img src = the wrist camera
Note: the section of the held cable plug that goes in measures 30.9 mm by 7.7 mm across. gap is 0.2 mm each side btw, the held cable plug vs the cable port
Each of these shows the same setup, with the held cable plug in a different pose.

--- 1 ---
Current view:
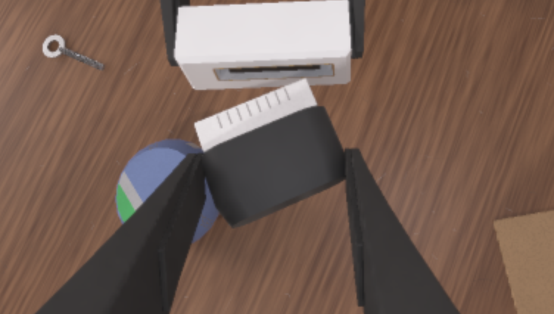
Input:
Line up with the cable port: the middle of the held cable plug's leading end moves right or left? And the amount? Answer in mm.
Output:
Right, 5.9 mm

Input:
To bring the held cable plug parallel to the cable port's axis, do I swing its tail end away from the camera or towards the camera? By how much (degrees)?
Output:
Towards, 2 degrees

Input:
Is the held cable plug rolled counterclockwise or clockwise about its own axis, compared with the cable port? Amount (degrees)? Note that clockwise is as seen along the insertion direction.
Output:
Clockwise, 2 degrees

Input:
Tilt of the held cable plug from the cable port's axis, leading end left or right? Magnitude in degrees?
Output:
Left, 22 degrees

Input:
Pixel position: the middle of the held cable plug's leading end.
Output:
[251, 103]

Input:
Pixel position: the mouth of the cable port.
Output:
[274, 72]

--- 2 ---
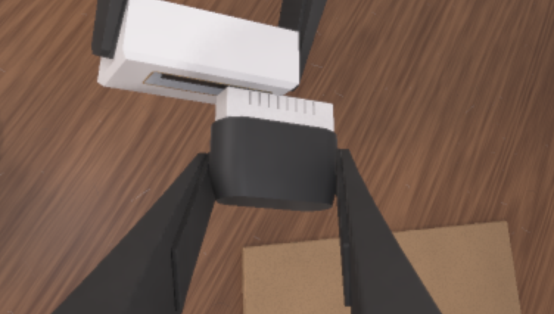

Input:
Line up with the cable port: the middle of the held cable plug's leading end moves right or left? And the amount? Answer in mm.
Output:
Left, 17.4 mm

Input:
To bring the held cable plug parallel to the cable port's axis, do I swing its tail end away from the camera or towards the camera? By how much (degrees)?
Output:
0 degrees

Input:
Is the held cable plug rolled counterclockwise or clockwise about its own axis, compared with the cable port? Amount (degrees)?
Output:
Counterclockwise, 1 degree

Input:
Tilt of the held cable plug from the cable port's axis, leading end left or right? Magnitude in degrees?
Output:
0 degrees

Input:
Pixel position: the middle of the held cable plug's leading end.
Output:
[275, 99]

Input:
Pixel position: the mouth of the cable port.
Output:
[209, 87]

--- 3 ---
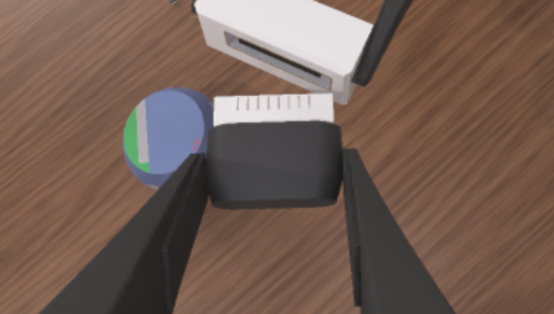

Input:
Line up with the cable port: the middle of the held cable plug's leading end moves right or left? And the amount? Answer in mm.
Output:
Left, 4.3 mm

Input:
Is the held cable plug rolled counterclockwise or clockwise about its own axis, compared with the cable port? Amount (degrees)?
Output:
Counterclockwise, 1 degree

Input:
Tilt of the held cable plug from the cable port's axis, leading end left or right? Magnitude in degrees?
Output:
Left, 27 degrees

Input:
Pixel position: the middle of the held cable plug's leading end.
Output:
[274, 99]

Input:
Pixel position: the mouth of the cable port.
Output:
[277, 60]

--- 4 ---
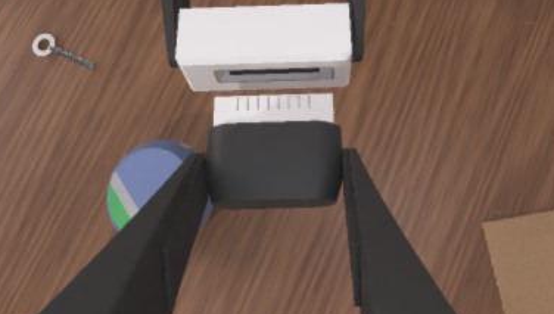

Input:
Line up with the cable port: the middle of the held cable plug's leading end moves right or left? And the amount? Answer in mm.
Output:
0.0 mm

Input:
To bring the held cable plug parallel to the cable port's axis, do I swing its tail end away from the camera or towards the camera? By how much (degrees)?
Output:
0 degrees

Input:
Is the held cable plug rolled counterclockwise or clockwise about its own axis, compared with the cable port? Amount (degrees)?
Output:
0 degrees

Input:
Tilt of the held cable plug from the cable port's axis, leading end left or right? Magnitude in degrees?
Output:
0 degrees

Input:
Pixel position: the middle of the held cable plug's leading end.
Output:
[274, 99]

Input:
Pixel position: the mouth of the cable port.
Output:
[274, 74]
